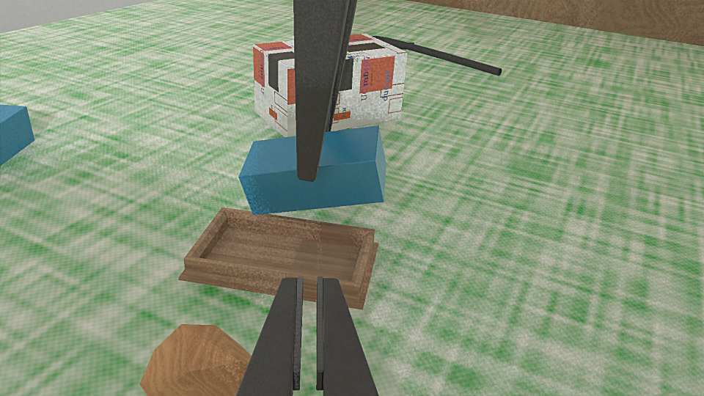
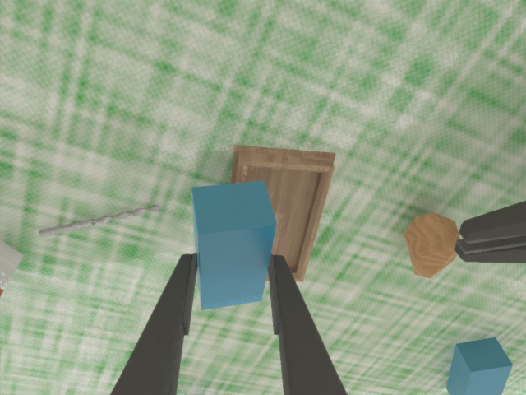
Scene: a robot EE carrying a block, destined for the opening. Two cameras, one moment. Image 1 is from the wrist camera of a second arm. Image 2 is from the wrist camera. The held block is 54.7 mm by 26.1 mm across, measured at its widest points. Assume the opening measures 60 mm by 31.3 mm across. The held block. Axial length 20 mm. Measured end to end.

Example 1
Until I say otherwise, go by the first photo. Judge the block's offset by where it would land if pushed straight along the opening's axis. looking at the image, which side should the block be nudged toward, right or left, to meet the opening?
left
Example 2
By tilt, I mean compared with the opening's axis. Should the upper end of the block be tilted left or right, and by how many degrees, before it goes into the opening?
Right, 14.9 degrees
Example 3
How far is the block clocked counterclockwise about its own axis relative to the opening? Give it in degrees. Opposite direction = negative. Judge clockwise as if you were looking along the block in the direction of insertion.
+4.5
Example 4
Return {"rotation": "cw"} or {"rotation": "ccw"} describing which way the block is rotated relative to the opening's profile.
{"rotation": "ccw"}
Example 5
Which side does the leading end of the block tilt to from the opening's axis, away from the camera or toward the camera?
Away
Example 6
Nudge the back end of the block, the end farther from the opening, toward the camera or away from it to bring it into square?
Away from it
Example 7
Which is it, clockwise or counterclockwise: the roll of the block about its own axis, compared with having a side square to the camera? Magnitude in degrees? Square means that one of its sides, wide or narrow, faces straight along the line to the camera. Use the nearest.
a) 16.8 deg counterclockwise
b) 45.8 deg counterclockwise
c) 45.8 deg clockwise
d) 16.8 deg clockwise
d
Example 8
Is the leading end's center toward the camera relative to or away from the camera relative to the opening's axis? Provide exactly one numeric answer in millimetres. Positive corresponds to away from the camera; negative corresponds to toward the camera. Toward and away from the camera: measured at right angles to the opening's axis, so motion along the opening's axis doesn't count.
+20.0
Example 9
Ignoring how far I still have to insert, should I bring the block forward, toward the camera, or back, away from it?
I should bring it forward.
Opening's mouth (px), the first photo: (284, 243)
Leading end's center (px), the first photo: (321, 190)
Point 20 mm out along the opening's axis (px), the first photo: (284, 200)
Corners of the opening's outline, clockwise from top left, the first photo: (227, 213), (364, 233), (351, 278), (197, 254)
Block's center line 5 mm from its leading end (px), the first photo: (318, 180)
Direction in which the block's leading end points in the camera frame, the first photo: [0.19, 0.78, 0.59]
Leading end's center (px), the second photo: (226, 229)
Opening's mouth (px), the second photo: (275, 228)
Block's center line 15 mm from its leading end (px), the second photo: (232, 260)
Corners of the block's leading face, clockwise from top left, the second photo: (191, 186), (264, 179), (253, 261), (196, 268)
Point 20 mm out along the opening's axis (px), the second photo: (280, 259)
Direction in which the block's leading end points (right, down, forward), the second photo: [-0.21, -0.75, 0.63]
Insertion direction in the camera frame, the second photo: [-0.08, -0.58, 0.81]
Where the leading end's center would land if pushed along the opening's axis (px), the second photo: (226, 208)
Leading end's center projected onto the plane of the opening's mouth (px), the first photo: (320, 217)
